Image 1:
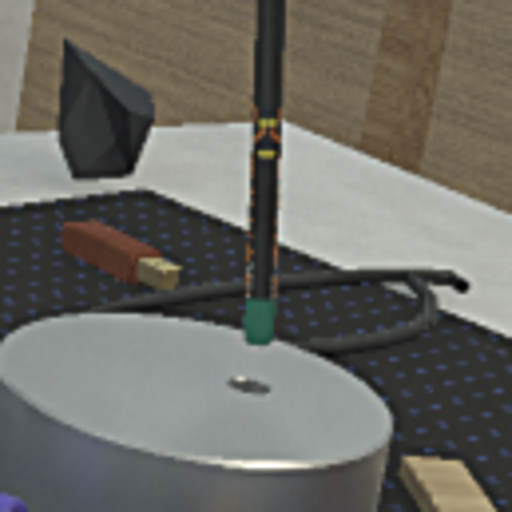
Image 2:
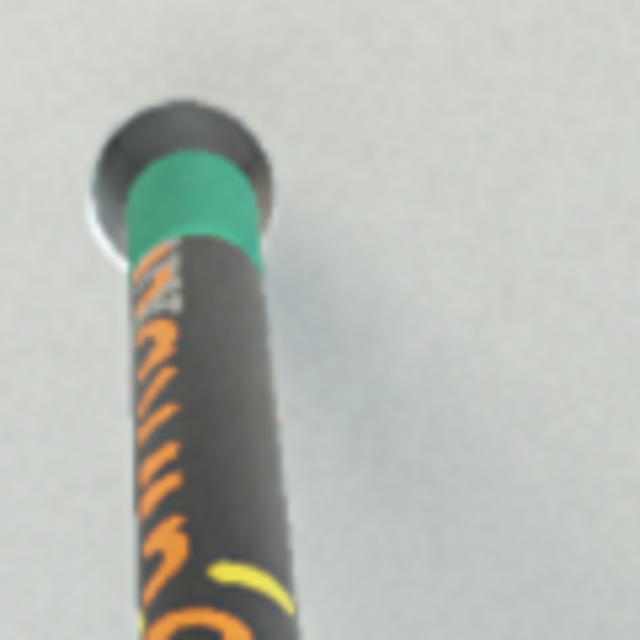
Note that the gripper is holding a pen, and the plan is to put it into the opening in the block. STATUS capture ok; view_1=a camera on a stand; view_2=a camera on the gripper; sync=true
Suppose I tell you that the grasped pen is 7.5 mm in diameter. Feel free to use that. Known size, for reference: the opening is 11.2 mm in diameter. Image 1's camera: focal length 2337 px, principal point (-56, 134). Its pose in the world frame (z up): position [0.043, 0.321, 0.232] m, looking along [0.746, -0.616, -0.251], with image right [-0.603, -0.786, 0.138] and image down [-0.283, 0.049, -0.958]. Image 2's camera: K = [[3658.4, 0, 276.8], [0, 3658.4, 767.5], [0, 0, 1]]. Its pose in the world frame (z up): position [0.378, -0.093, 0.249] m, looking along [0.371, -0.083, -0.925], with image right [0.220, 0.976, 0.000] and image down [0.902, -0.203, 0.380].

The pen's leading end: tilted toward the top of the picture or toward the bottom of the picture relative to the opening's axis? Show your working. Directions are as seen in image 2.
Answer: Leading end at (191, 205)
30 mm back along its center line: (206, 447)
If it were straight, that would be at (178, 348)
The difference has a component of 101.6 px toward the bottom of the picture
At about 19.13 px/mm, that's 101.6 / 19.13 = 5.3 mm
Its tail end leans asin(5.3 / 30) = 10° that way, so its leading end points toward the top of the picture
Answer: Up

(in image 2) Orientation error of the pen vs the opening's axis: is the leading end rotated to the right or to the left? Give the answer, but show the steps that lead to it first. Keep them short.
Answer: Leading end at (191, 205)
30 mm back along its center line: (206, 447)
If it were straight, that would be at (178, 348)
The difference has a component of 27.4 px to the right
At about 19.86 px/mm, that's 27.4 / 19.86 = 1.4 mm
Its tail end leans asin(1.4 / 30) = 3° that way, so its leading end points to the left
Answer: Left

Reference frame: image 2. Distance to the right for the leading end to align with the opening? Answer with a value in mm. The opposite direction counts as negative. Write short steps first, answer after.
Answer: Leading end at (191, 205), opening at (182, 194)
Gap along the axis ≈ 12.3 mm
Pushed straight in, it lands at (195, 157)
Its miss has a component of 13.2 px to the right
Scale that way ≈ 16.44 px/mm
Offset = 13.2 / 16.44 = 0.8 mm
Answer: -0.8

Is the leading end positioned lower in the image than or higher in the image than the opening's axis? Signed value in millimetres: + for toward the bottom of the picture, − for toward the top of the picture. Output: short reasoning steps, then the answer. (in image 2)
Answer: Leading end at (191, 205), opening at (182, 194)
Gap along the axis ≈ 12.3 mm
Pushed straight in, it lands at (195, 157)
Its miss has a component of 36.7 px toward the top of the picture
Scale that way ≈ 16.22 px/mm
Offset = 36.7 / 16.22 = 2.3 mm
Answer: -2.3

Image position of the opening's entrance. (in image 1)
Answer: (248, 385)

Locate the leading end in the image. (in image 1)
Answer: (258, 344)

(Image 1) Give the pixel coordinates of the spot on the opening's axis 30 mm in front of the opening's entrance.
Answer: (268, 275)

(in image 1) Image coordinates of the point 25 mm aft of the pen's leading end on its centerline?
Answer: (262, 247)

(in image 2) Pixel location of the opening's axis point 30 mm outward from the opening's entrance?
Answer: (169, 326)

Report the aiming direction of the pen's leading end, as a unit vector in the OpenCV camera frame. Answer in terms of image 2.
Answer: [-0.05, -0.54, 0.84]

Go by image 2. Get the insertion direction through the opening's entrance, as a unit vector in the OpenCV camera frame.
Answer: [0.00, -0.38, 0.92]

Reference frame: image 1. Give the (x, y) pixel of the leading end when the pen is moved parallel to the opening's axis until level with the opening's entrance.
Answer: (250, 388)

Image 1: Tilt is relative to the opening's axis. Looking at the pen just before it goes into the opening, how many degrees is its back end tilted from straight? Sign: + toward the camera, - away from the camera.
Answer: -7°

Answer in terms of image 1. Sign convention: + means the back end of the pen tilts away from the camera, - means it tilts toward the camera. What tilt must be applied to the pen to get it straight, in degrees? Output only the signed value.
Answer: -7
